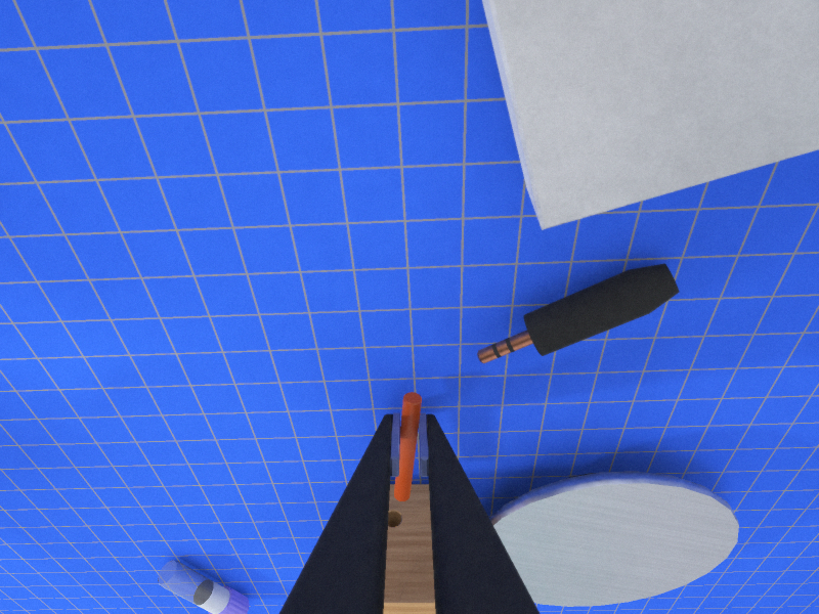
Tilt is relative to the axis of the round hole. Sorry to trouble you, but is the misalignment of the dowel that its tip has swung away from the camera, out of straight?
No

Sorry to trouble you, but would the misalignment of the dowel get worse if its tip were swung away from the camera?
No

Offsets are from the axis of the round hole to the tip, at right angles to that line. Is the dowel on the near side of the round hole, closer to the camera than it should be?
No

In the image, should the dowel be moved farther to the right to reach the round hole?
No

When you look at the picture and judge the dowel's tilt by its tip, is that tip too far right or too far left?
The tip is too far left.

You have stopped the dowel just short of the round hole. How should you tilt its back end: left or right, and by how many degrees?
Left, 5°
